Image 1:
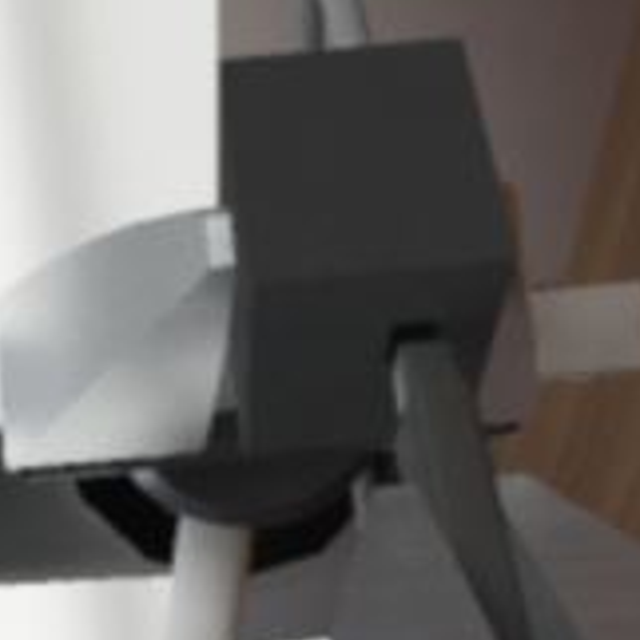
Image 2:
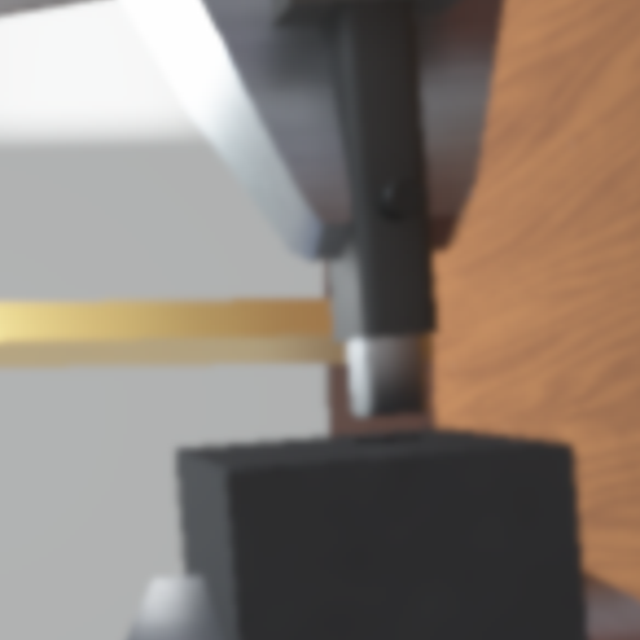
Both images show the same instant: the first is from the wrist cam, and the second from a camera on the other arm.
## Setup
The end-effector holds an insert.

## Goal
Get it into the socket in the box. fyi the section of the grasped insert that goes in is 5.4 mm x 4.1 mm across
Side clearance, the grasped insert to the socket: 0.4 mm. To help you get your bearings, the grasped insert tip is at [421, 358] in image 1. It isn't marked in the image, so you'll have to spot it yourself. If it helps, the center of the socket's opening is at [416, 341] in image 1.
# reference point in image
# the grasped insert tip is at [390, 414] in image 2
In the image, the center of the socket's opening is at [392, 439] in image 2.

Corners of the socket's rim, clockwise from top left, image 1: [390, 324], [451, 318], [441, 359], [383, 364]
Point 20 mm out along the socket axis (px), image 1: [464, 569]
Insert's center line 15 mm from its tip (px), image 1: [456, 528]
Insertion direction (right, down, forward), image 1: [-0.07, -0.84, 0.53]
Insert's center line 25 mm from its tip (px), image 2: [362, 48]
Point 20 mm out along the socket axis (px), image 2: [370, 146]
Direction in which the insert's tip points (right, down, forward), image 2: [0.08, 1.00, 0.02]
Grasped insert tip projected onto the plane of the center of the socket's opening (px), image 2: [392, 439]
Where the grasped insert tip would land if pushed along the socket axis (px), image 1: [417, 341]

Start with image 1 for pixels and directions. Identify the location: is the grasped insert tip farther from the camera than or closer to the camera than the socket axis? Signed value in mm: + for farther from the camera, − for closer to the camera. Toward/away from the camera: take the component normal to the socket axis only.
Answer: -0.1

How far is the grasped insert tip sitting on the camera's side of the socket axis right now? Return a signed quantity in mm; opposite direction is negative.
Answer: 0.1

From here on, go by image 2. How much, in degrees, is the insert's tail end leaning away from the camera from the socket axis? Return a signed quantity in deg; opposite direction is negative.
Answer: 0
